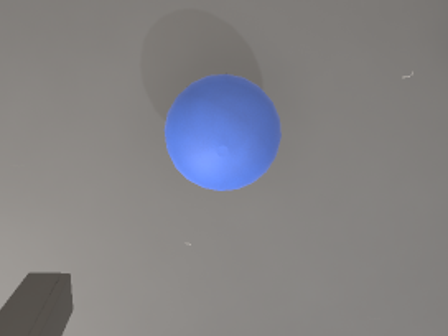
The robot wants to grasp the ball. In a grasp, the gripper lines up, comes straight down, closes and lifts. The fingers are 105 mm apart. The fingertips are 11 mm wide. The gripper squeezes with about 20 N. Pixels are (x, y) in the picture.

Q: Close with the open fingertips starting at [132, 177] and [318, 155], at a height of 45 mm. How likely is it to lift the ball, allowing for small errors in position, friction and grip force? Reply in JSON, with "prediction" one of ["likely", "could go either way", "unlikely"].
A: {"prediction": "could go either way"}
